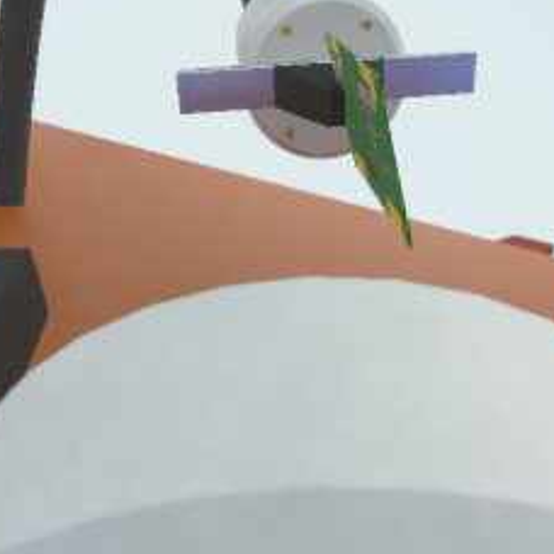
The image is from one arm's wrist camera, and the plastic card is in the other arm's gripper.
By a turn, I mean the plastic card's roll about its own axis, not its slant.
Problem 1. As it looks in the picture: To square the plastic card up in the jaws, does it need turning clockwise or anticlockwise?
clockwise
